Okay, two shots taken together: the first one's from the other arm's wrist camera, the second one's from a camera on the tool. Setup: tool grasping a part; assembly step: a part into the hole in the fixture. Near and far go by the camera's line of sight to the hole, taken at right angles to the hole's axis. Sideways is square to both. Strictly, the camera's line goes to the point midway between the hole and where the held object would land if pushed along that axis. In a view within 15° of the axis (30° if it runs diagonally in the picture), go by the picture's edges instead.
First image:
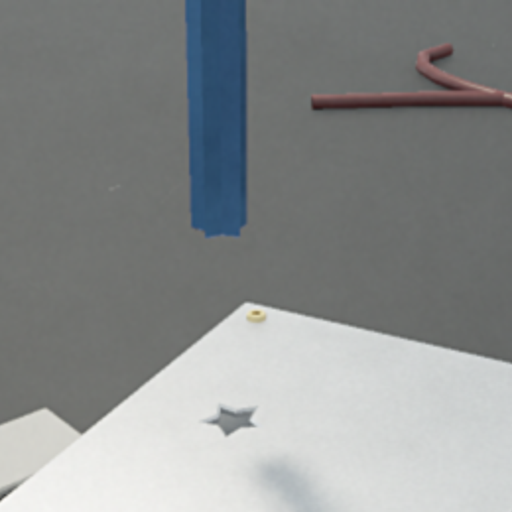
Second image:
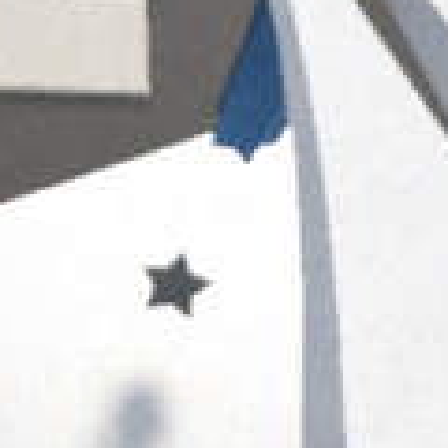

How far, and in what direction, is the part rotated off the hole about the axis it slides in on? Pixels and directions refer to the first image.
17 degrees clockwise
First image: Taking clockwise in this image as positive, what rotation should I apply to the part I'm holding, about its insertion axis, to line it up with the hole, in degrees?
-17°
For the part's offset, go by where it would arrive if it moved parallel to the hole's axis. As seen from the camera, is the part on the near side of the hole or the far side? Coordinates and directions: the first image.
far
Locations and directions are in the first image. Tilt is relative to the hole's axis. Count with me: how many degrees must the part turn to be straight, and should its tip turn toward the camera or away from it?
3 degrees, away from the camera.
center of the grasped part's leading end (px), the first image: [220, 230]
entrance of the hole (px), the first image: [233, 418]
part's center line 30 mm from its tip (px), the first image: [217, 51]
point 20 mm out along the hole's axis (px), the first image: [229, 320]
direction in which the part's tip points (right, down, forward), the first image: [-0.03, 0.86, 0.51]
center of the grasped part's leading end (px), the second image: [241, 135]
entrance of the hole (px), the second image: [175, 284]
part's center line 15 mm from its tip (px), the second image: [269, 73]
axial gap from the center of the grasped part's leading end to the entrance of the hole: 33.5 mm
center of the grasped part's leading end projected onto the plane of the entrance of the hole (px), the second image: [200, 242]
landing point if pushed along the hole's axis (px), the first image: [227, 397]
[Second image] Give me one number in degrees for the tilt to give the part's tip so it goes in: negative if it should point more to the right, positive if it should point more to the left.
-2°
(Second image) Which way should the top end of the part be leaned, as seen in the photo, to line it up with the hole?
Left
